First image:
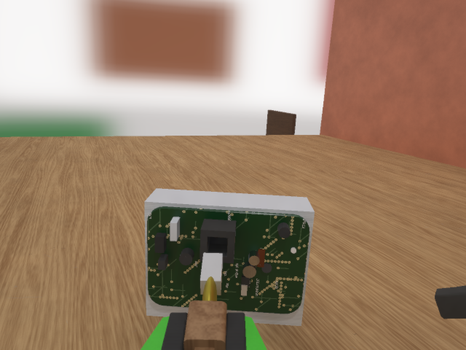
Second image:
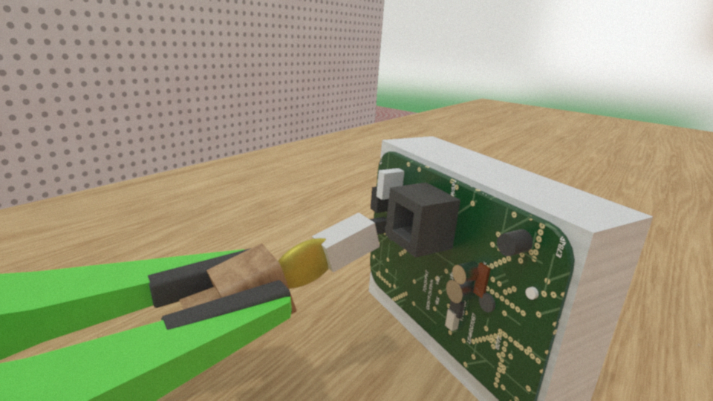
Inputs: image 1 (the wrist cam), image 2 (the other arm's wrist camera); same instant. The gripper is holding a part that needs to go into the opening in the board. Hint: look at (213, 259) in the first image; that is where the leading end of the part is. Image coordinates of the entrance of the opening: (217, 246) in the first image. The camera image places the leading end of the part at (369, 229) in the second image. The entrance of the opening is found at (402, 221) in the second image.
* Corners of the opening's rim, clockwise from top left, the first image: (207, 236), (227, 238), (226, 256), (206, 255)
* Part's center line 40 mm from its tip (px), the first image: (206, 333)
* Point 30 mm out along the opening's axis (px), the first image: (211, 277)
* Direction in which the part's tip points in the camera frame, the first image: [0.01, -0.54, 0.84]
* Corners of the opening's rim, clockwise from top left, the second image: (395, 201), (413, 212), (410, 242), (392, 229)
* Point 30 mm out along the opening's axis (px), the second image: (319, 236)
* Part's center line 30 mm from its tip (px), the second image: (285, 274)
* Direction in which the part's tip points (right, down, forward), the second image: [0.83, -0.41, 0.38]
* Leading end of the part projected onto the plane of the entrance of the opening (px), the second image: (400, 223)
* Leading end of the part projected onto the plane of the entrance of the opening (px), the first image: (215, 248)

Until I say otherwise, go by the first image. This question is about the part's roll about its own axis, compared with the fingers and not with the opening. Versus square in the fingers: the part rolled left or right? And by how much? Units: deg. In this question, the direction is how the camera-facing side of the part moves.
Right, 1°

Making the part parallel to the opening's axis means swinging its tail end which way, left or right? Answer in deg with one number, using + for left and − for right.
+5

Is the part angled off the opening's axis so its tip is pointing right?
No

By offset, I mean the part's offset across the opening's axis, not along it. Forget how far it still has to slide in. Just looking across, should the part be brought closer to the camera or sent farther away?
closer

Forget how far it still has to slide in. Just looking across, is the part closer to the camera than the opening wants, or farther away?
farther away

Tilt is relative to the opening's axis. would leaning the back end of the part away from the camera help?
no

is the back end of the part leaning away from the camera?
yes

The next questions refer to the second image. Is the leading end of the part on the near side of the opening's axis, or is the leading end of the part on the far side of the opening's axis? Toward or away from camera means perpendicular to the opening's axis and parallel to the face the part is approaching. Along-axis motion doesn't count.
Far side

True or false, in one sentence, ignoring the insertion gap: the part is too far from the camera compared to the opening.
True, it is too far from the camera.
